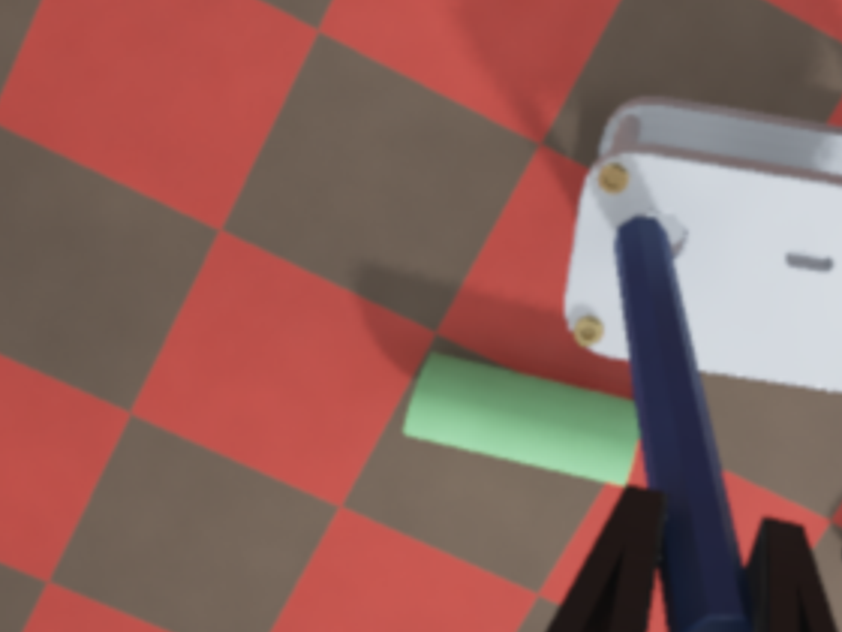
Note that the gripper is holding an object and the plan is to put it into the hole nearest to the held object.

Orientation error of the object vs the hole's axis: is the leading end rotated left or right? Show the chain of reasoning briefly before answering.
Leading end at [640, 237]
50 mm back along its center line: [676, 436]
If it were straight, that would be at [603, 402]
The difference has a component of 78.7 px right
At about 7.24 px/mm, that's 78.7 / 7.24 = 10.9 mm
Its back end leans asin(10.9 / 50) = 13° that way, so its leading end points left
So: Left
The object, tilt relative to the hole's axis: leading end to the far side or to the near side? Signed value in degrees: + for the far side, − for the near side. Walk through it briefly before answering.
Leading end at [640, 237]
50 mm back along its center line: [676, 436]
If it were straight, that would be at [603, 402]
The difference has a component of 27.9 px to the far side
At about 6.39 px/mm, that's 27.9 / 6.39 = 4.4 mm
Its back end leans asin(4.4 / 50) = 5° that way, so its leading end points to the near side
So: -5
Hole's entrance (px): [658, 237]
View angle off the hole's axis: 27°
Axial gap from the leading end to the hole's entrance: 2.2 mm
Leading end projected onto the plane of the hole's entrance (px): [641, 231]
